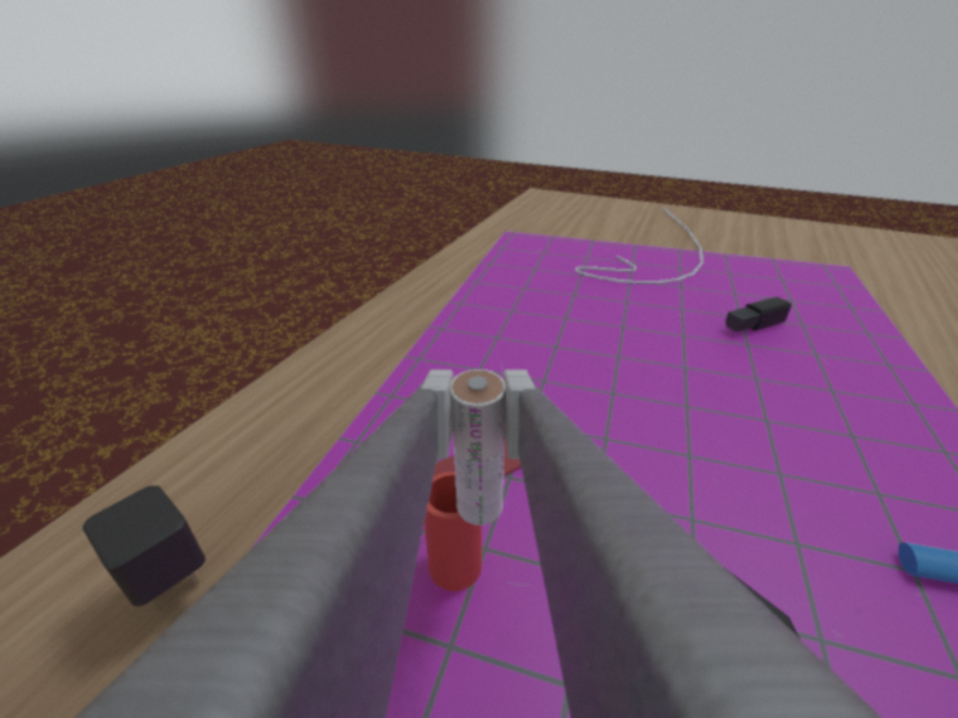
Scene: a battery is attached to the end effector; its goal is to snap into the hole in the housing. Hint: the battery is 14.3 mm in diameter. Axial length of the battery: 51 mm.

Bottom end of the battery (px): (480, 506)
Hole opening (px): (451, 493)
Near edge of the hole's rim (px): (451, 513)
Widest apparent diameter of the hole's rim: 49 px
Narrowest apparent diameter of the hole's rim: 38 px
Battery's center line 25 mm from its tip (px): (479, 452)
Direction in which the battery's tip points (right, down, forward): [0.01, 0.78, 0.62]
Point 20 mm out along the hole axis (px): (449, 449)
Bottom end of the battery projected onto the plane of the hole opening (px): (480, 512)
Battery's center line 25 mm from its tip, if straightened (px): (480, 448)
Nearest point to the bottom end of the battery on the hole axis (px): (451, 487)

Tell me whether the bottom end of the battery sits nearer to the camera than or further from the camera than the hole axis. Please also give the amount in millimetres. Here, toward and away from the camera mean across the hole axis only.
8.2 mm nearer

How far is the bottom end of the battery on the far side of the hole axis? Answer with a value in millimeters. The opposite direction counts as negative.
-8.2

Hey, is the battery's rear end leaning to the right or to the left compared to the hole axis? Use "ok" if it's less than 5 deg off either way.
ok

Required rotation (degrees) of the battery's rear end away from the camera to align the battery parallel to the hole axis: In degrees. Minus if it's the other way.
3.6

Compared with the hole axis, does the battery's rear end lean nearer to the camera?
Yes
